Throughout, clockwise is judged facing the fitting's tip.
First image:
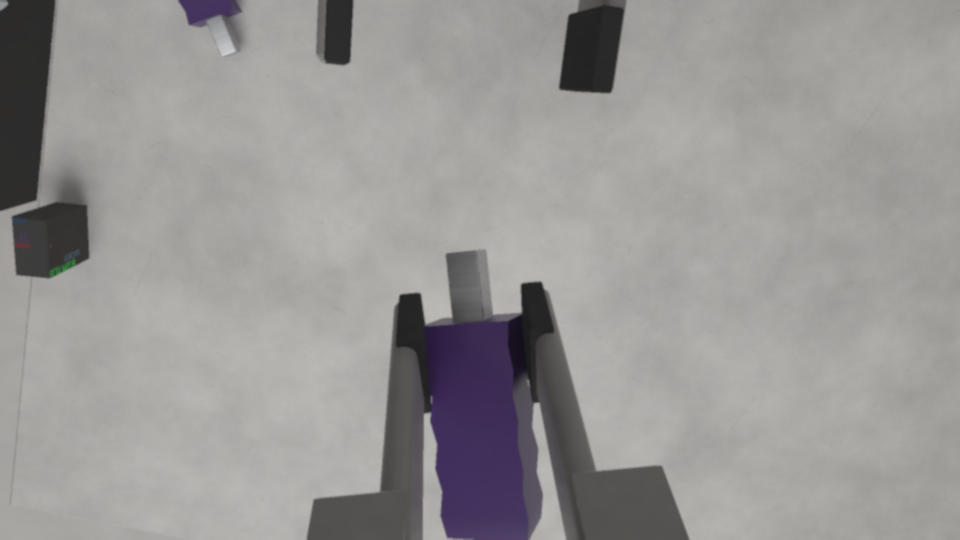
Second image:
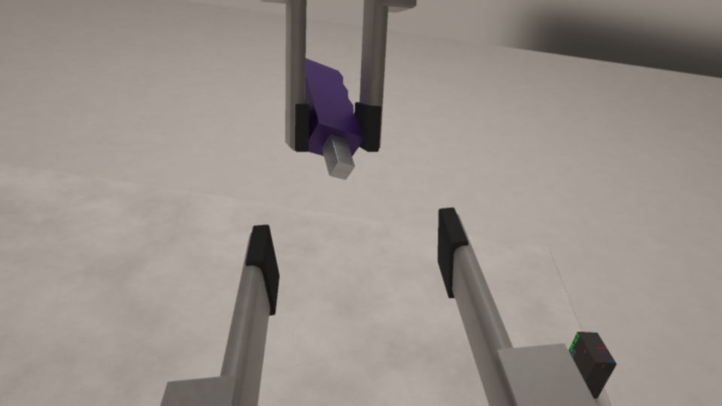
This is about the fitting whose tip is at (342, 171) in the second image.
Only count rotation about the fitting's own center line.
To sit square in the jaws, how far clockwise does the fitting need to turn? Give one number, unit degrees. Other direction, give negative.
-20
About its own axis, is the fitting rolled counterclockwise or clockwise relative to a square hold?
Clockwise
